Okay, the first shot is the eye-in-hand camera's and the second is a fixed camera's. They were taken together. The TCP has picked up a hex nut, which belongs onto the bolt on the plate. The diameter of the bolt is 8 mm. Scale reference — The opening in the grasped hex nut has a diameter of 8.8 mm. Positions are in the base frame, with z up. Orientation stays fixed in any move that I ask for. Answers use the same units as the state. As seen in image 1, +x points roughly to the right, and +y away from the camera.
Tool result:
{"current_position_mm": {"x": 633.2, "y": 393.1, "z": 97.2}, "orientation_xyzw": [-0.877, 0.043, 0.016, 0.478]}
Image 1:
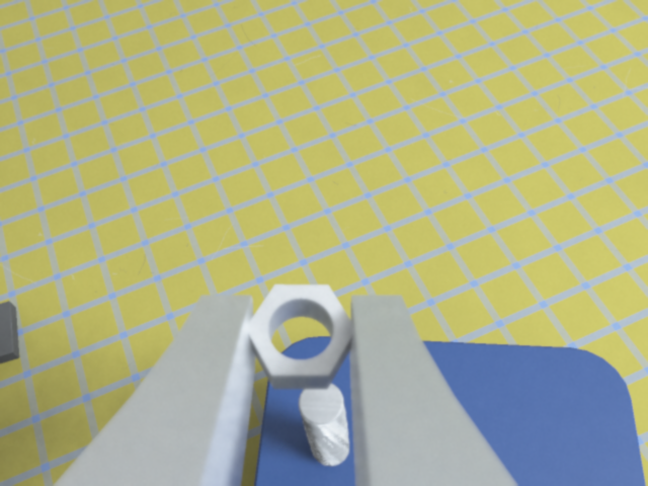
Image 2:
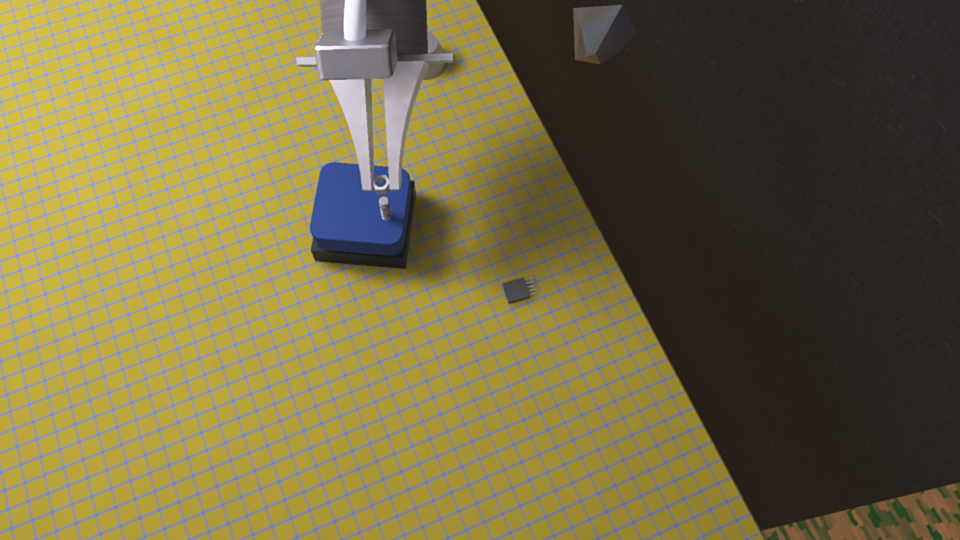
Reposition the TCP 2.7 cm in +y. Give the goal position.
{"x": 633.2, "y": 420.1, "z": 97.2}
